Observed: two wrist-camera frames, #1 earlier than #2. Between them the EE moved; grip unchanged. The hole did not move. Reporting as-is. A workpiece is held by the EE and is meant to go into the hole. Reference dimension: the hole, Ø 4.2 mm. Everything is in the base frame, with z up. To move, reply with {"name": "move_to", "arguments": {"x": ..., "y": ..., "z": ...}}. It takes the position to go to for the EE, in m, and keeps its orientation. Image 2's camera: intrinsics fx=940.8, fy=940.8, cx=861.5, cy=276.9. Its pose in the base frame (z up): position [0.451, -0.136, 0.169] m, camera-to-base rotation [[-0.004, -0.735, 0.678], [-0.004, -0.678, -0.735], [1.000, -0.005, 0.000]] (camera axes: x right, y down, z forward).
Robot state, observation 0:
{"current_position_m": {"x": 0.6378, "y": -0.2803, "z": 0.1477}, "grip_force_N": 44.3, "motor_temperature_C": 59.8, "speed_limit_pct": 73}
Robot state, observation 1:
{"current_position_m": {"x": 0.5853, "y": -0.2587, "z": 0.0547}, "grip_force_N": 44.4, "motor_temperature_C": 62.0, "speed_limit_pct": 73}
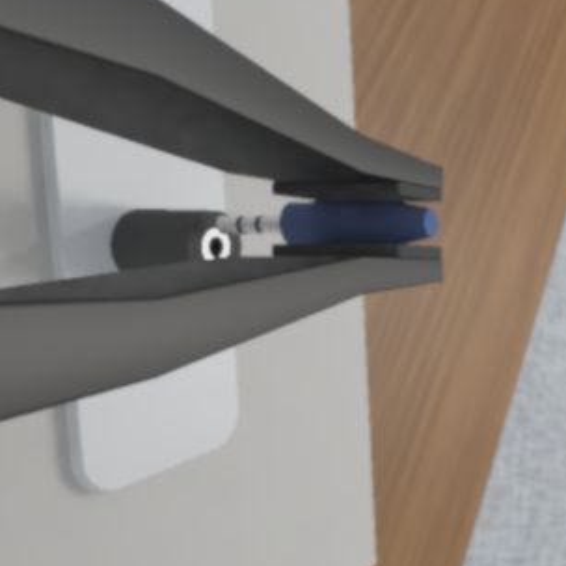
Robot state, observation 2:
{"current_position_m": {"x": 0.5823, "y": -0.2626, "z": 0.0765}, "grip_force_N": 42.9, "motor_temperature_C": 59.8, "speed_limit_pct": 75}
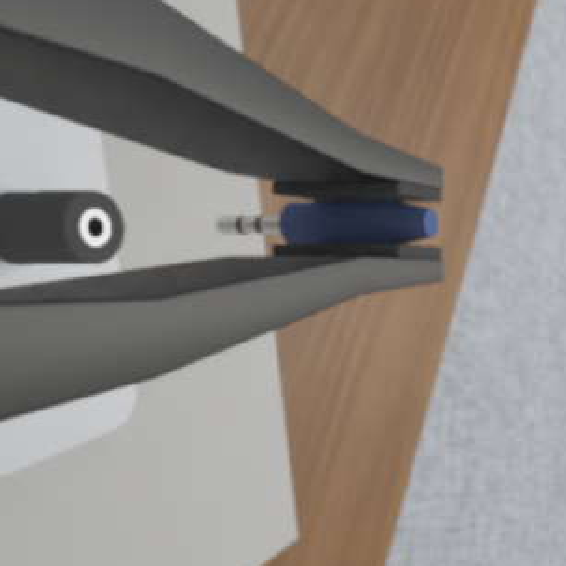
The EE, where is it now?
{"x": 0.5823, "y": -0.2626, "z": 0.0765}
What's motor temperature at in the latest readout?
59.8 C
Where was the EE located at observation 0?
{"x": 0.6378, "y": -0.2803, "z": 0.1477}
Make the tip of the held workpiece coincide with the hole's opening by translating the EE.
{"name": "move_to", "arguments": {"x": 0.5821, "y": -0.2628, "z": 0.0528}}
